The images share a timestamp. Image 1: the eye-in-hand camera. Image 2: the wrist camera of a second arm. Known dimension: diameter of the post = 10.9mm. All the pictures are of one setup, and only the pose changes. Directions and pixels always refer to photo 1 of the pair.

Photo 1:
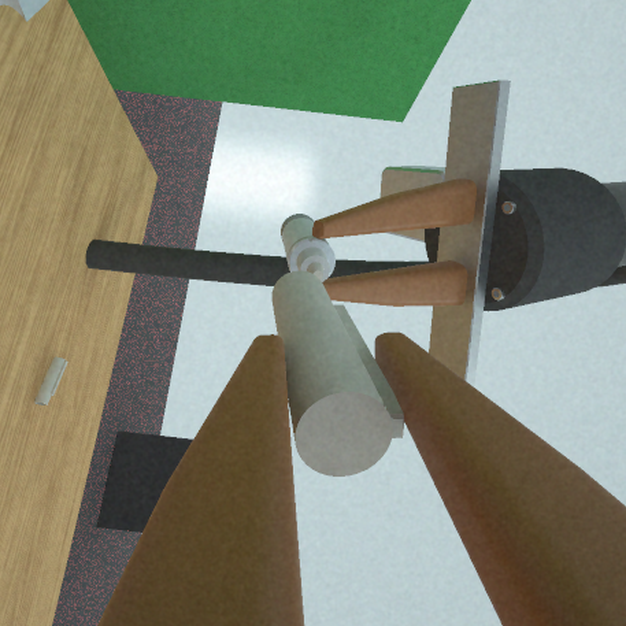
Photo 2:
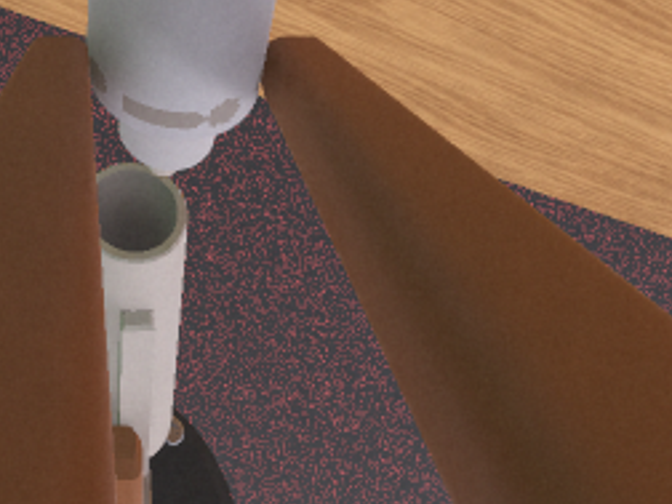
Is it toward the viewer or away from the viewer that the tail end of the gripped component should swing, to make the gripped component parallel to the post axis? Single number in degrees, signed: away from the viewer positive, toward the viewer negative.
-2
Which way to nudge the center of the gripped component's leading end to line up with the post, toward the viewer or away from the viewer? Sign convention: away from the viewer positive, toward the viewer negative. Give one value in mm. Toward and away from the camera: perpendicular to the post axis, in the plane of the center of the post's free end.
+4
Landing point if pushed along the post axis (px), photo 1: [292, 270]
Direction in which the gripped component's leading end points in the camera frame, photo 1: [-0.07, -0.23, 0.97]
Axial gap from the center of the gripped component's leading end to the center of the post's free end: 21 mm

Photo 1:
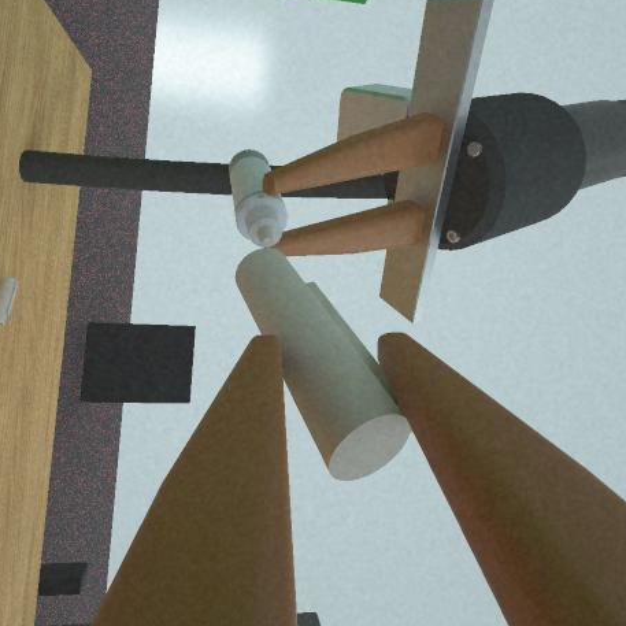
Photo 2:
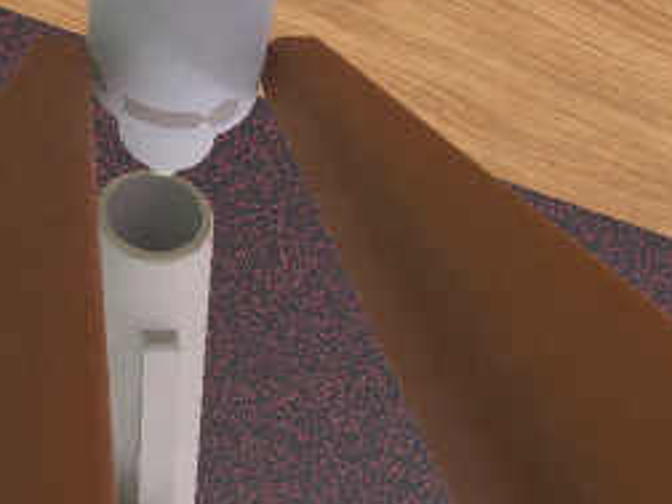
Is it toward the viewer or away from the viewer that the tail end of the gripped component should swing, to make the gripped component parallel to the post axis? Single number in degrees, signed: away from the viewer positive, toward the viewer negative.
-3
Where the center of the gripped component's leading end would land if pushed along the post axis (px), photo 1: [256, 244]
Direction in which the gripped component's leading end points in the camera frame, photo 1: [-0.35, -0.44, 0.82]
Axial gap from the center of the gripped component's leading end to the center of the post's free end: 14 mm

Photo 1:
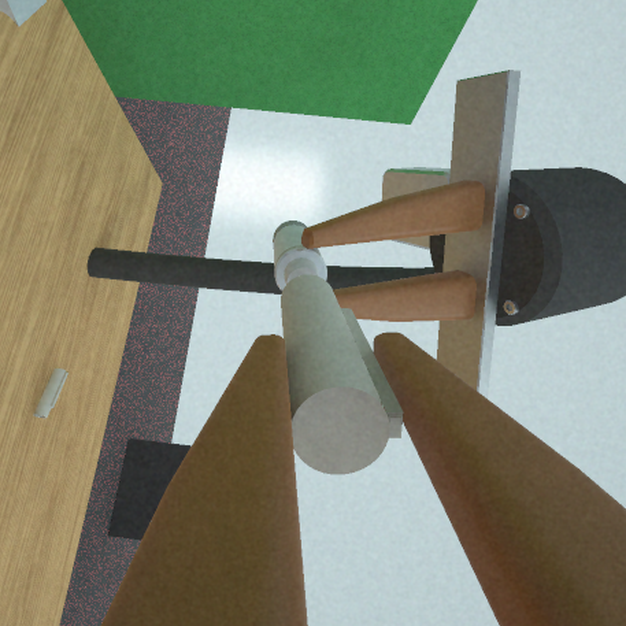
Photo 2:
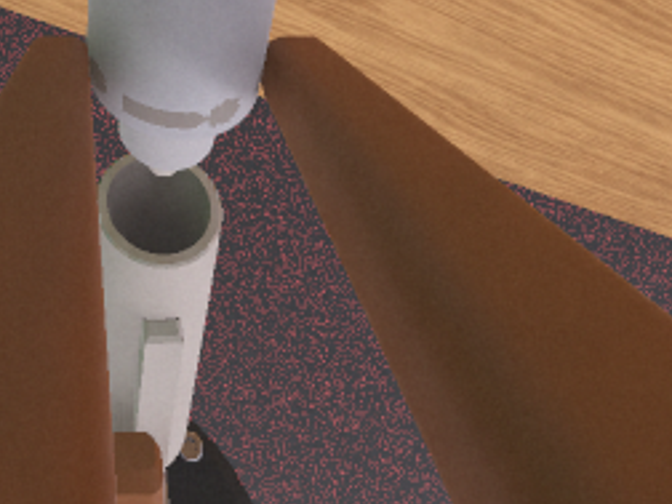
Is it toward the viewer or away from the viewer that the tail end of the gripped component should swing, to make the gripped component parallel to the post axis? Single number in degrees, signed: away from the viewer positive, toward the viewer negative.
0
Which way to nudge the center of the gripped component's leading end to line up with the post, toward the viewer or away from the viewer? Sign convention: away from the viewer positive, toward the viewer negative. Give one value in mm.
0
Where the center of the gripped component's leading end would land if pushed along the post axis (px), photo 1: [305, 290]
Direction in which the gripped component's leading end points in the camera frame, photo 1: [-0.01, -0.20, 0.98]
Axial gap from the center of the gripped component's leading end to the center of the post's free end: 7 mm
